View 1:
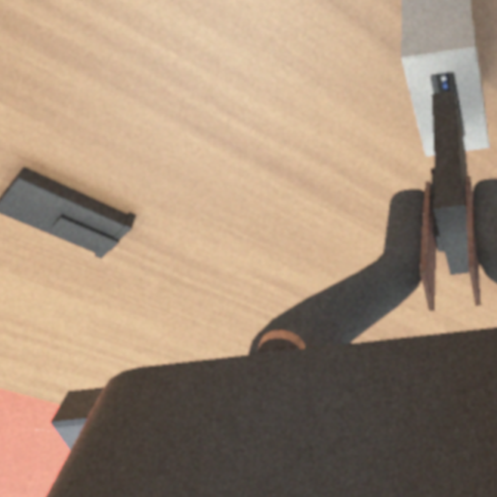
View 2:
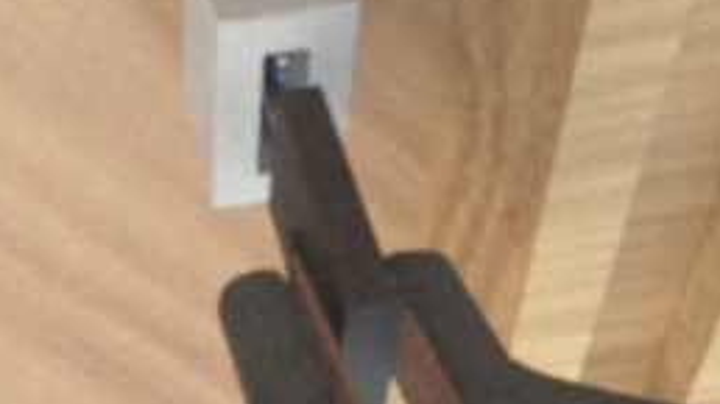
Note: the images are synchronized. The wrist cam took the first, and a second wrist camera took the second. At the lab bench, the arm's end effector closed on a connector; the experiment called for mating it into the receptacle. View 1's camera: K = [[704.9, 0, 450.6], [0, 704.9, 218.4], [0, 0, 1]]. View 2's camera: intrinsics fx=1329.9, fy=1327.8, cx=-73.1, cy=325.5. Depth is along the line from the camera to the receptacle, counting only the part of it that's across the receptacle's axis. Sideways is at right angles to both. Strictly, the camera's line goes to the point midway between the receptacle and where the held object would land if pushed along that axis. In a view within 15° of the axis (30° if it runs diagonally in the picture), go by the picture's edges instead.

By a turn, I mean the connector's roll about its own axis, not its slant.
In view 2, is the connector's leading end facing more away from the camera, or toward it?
Away
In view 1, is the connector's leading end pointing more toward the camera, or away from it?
Away
